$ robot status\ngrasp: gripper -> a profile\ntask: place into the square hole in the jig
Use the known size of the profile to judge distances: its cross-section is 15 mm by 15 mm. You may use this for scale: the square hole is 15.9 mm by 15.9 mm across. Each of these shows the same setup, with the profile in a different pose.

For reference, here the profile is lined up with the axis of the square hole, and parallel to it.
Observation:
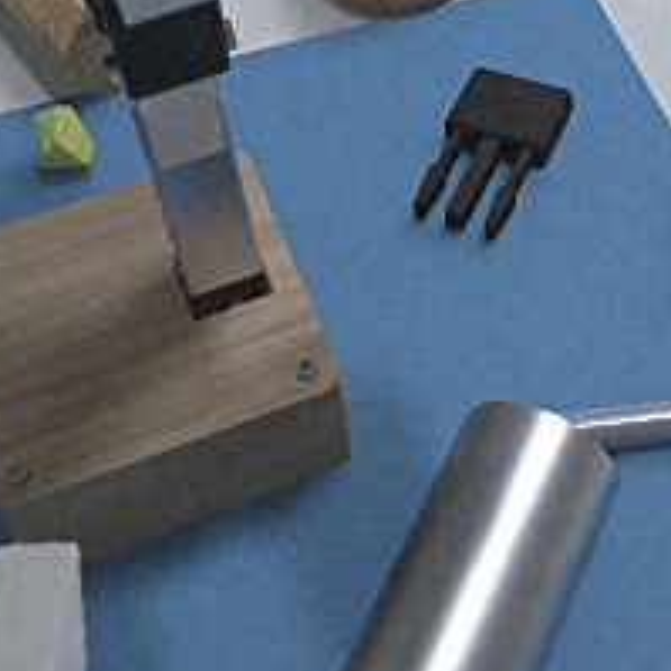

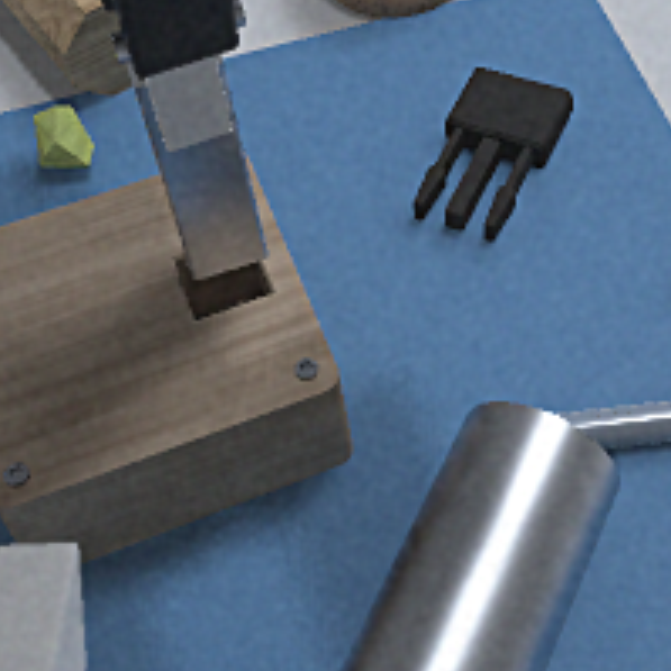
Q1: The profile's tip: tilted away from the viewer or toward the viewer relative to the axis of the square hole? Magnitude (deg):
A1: 0 degrees

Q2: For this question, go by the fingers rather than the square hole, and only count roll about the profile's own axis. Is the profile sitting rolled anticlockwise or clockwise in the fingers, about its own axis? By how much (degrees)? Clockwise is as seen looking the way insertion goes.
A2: 2 degrees clockwise

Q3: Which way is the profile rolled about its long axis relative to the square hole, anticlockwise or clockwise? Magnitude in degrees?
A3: 2 degrees clockwise

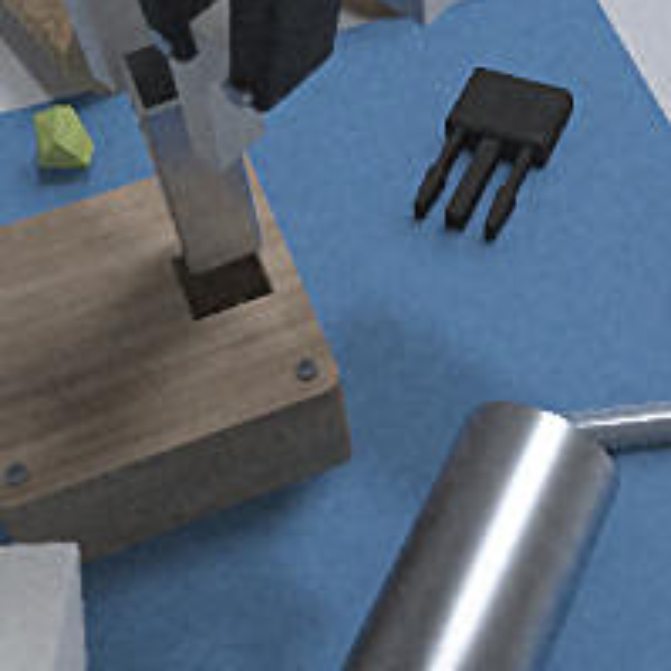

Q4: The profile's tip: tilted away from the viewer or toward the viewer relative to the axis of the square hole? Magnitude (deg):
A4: 8 degrees away

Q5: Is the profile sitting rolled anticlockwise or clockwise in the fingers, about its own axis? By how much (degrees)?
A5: 25 degrees clockwise

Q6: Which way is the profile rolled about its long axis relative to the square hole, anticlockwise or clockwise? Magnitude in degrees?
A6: 2 degrees anticlockwise

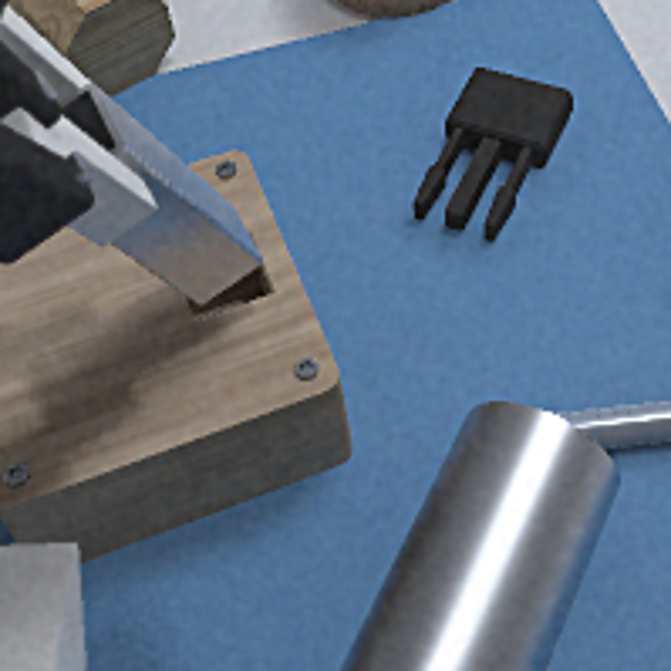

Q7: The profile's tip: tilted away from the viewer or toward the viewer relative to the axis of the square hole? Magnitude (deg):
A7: 11 degrees away

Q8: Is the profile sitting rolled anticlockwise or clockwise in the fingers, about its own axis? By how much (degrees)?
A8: 0 degrees

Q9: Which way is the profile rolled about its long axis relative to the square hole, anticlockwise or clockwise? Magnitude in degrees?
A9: 5 degrees anticlockwise
